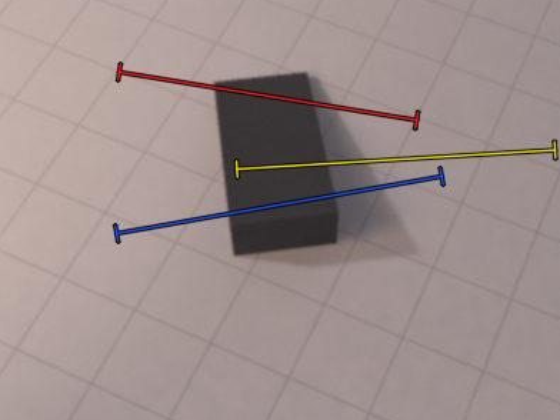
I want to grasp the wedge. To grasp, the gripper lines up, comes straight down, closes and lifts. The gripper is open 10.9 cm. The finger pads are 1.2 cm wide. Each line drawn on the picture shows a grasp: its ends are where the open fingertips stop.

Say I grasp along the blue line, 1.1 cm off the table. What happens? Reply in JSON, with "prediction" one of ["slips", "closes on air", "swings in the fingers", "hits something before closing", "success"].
{"prediction": "success"}
